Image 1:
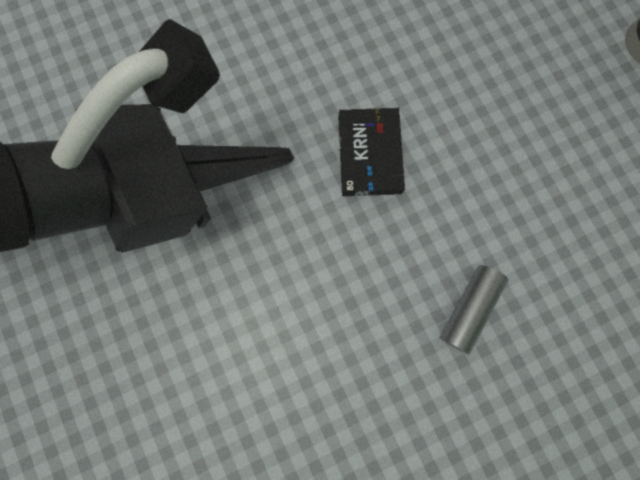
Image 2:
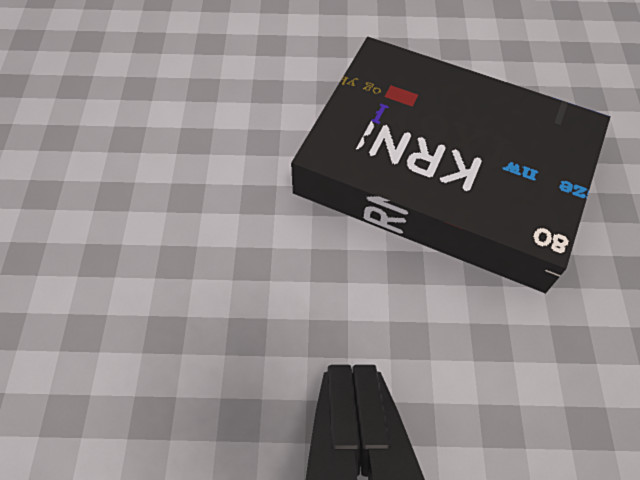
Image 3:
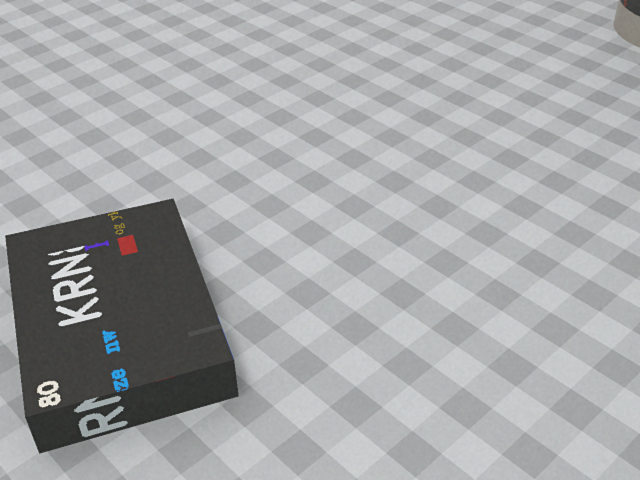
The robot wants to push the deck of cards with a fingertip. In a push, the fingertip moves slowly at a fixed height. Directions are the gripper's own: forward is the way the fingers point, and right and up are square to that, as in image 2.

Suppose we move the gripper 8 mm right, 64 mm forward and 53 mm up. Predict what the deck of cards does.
It slides, and turns clockwise by about 35° (seen from above).

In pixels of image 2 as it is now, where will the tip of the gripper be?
[365, 125]

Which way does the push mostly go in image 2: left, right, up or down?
up
